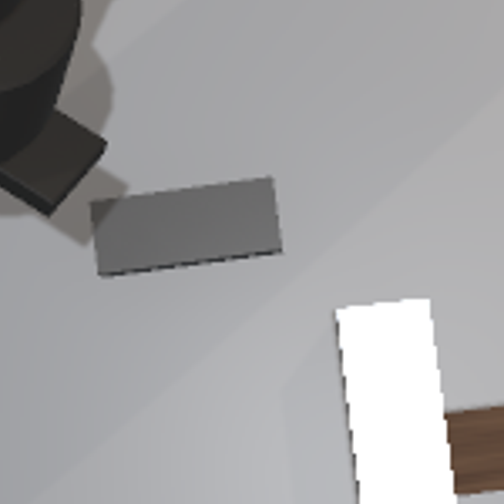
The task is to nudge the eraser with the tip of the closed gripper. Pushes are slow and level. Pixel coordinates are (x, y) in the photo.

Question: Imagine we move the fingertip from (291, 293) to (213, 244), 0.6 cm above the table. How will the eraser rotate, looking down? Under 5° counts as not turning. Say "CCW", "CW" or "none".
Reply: CCW
